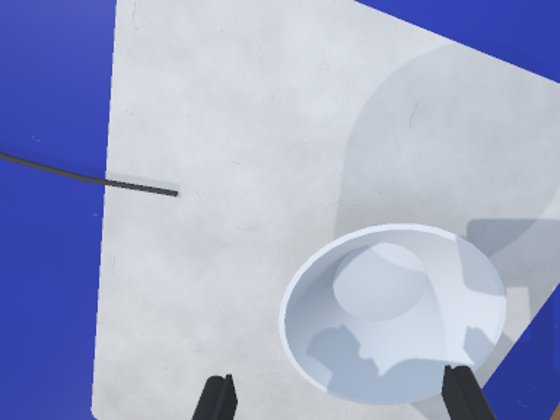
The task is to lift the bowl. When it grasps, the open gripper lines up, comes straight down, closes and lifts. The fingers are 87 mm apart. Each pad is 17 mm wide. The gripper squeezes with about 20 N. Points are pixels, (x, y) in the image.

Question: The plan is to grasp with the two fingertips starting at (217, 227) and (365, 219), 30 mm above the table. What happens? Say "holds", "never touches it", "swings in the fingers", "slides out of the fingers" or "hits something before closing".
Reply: hits something before closing
